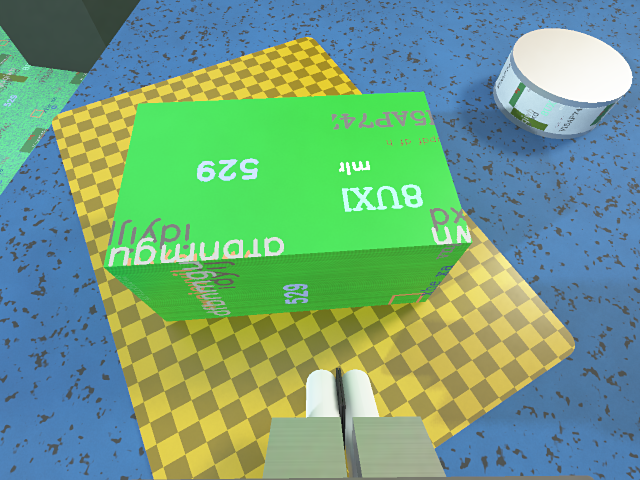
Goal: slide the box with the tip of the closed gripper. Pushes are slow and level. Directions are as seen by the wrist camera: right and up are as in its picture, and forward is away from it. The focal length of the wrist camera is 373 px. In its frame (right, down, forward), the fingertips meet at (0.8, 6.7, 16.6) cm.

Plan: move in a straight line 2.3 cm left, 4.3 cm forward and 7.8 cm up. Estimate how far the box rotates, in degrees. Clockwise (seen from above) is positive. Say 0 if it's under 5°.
0

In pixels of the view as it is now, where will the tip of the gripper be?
(293, 220)

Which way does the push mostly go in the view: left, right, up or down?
up

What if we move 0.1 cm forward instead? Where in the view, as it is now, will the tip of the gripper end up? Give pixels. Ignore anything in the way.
(337, 389)

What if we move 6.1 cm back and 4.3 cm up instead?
(348, 325)
